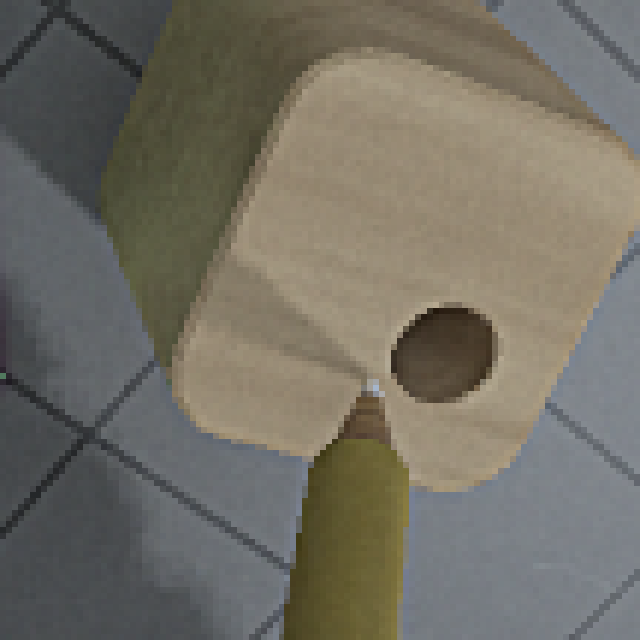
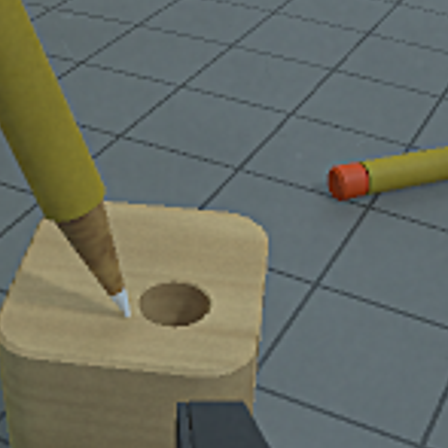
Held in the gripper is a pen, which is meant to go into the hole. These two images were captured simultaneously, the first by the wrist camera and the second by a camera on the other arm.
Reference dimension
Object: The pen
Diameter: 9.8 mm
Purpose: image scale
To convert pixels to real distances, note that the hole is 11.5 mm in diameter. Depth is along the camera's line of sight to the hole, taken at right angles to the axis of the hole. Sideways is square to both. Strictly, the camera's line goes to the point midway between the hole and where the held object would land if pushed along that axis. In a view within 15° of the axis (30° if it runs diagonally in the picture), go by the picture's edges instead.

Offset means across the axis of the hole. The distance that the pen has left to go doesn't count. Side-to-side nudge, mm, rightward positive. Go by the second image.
7.3 mm

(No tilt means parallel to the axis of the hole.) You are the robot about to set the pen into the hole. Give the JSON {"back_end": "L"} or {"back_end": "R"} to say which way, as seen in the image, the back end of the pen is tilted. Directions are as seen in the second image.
{"back_end": "L"}

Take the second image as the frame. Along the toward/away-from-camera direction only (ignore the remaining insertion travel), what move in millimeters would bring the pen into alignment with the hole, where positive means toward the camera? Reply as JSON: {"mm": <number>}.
{"mm": -3.8}
